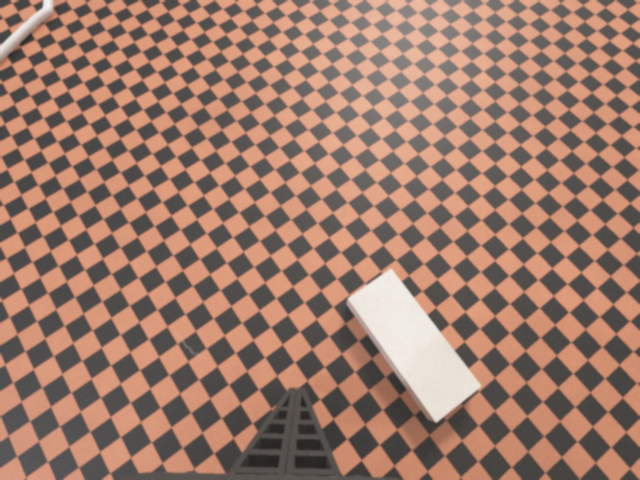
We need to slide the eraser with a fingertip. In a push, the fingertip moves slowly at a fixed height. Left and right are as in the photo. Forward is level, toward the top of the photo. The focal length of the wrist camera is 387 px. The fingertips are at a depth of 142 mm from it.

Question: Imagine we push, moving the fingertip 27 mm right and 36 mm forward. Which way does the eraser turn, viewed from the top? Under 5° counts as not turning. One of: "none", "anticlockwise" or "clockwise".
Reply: clockwise

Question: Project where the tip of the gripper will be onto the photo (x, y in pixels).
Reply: (365, 295)

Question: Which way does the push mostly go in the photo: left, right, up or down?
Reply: up

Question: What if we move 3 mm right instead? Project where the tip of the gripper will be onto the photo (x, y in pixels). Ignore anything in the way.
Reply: (305, 392)

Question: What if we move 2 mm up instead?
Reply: (296, 392)
